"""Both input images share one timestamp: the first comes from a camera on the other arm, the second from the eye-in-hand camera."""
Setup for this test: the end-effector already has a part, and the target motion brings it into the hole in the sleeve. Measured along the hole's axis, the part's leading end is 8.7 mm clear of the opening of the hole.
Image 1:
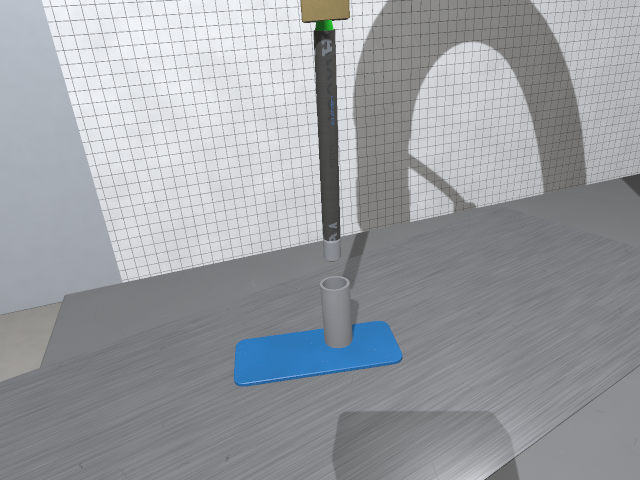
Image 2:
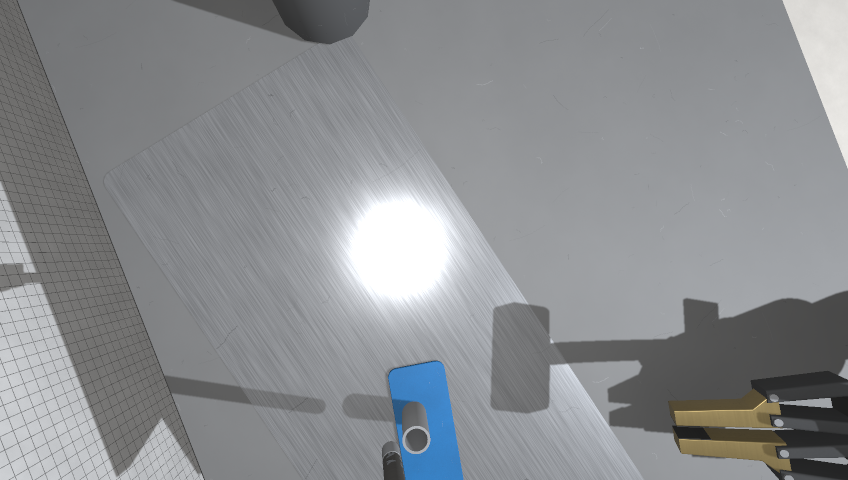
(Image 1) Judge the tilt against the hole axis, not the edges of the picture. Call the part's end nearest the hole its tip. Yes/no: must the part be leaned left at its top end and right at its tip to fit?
yes
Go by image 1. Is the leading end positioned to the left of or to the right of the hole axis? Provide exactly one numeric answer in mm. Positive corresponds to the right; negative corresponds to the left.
-0.3
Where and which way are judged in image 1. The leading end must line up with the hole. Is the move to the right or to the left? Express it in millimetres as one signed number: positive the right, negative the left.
0.3
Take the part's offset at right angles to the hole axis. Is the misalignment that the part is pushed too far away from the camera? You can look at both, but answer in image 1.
Yes
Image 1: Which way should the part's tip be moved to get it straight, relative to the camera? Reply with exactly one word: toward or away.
toward
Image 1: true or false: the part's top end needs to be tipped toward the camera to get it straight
false
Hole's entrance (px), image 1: (334, 283)
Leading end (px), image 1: (332, 257)
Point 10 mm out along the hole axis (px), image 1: (333, 268)
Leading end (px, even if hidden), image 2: (390, 449)
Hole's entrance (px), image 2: (416, 440)
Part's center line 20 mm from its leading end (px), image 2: (392, 466)
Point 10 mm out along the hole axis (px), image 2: (417, 448)
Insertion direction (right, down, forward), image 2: [-0.06, 0.02, 1.00]
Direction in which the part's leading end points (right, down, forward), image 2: [-0.14, 0.06, 0.99]
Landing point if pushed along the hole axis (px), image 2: (390, 442)
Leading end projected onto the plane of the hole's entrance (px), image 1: (333, 270)
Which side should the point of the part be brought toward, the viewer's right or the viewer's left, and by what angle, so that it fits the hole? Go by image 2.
The viewer's right, 5°
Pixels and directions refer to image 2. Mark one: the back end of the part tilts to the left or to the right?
right
